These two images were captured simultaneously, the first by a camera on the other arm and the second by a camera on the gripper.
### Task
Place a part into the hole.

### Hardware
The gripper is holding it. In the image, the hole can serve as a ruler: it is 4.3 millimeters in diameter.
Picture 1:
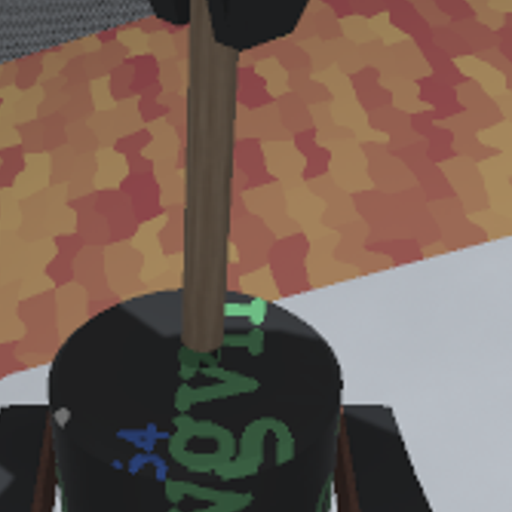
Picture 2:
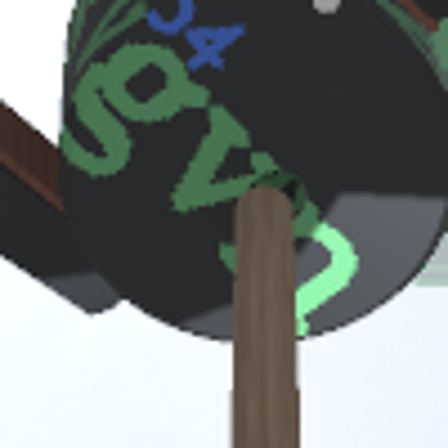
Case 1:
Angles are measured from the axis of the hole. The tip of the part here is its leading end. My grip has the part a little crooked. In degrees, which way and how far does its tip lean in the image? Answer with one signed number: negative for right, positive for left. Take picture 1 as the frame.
1.9°
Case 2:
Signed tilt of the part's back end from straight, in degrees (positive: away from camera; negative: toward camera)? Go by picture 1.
-3.0°
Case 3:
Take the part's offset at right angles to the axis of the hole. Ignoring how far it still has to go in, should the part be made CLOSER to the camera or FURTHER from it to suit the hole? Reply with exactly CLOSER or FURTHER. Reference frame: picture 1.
FURTHER
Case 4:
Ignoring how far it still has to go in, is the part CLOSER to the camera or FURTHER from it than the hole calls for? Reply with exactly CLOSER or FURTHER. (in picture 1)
CLOSER
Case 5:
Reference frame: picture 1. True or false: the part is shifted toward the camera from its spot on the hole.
True
